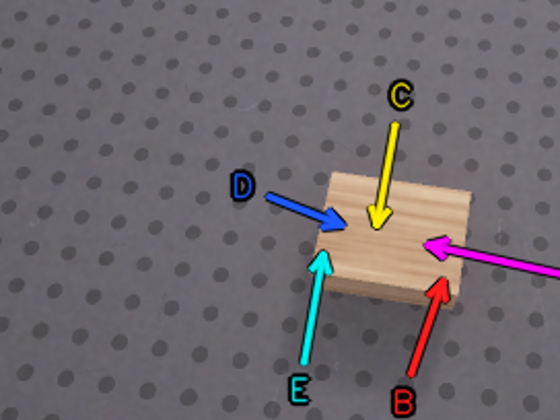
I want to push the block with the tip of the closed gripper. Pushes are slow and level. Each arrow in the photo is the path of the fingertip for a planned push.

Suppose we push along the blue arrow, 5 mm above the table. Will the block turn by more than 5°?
No
